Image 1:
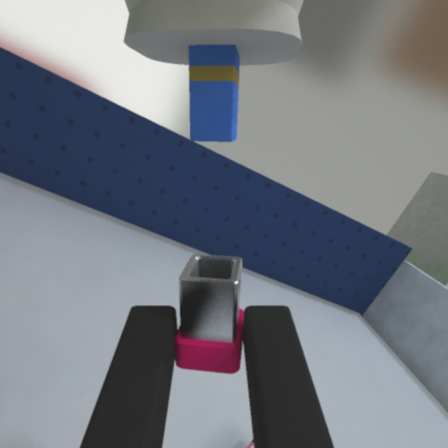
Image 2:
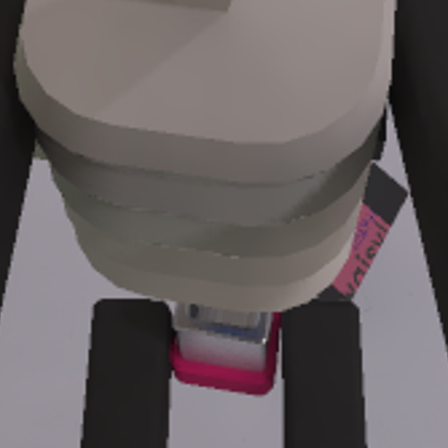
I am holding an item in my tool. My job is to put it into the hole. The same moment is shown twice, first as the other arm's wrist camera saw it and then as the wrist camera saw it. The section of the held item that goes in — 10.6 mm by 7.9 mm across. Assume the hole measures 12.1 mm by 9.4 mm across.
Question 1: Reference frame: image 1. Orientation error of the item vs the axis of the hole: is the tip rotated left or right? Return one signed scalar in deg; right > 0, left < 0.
0
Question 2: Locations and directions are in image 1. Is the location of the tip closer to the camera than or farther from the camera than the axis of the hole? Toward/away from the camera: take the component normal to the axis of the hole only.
Closer
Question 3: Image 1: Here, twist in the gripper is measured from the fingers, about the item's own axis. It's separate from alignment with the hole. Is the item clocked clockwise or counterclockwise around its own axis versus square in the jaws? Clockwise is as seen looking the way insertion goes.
Clockwise
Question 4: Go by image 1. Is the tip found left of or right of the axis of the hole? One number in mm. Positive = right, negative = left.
0.0
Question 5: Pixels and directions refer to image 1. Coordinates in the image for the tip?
[214, 140]
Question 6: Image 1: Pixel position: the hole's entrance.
[212, 266]
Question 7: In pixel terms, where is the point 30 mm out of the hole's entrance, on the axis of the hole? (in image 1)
[214, 127]
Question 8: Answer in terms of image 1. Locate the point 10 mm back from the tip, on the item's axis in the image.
[215, 81]
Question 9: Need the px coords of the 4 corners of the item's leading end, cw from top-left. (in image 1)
[191, 141], [200, 139], [235, 140], [231, 142]
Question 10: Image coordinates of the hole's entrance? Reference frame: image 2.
[227, 277]
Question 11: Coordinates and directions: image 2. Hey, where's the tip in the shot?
[223, 214]
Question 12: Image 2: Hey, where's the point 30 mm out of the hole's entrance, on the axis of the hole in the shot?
[223, 192]
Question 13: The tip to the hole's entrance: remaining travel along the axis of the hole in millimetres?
27.7 mm
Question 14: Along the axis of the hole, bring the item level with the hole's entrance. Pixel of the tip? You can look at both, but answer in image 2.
[227, 290]
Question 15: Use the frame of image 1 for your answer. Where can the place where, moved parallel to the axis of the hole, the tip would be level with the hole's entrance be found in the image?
[212, 269]
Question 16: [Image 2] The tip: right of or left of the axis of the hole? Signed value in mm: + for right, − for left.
-0.1
